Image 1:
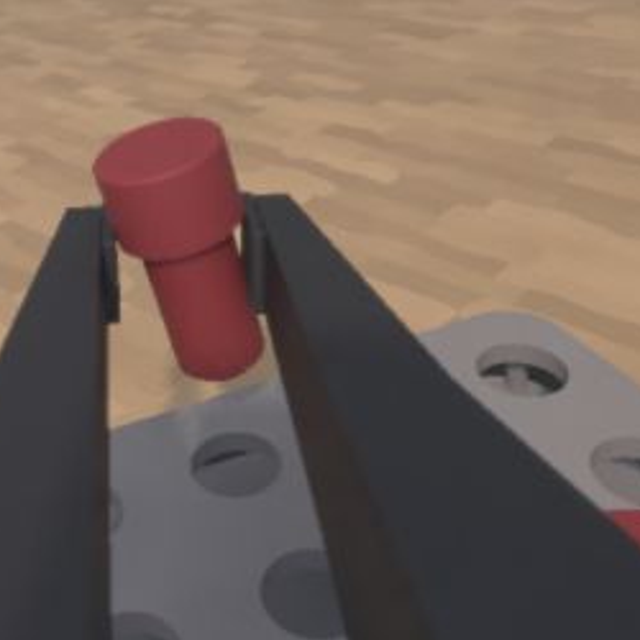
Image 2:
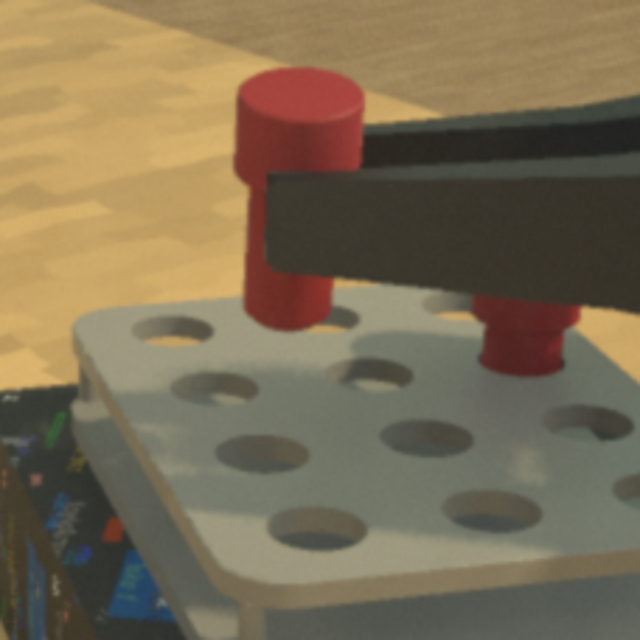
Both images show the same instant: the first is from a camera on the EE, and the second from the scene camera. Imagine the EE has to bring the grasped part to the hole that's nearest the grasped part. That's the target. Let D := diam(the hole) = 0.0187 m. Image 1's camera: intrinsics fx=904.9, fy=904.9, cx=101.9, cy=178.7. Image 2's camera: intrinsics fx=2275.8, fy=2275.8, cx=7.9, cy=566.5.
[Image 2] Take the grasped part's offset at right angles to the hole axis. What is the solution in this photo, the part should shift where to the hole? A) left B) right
A
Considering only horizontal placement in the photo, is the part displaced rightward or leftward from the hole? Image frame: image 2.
It's displaced rightward.
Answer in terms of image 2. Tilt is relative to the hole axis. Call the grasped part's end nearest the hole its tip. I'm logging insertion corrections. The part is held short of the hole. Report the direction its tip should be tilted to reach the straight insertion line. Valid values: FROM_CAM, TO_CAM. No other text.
TO_CAM
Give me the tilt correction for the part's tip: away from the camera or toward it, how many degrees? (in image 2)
Toward the camera, 9.1°
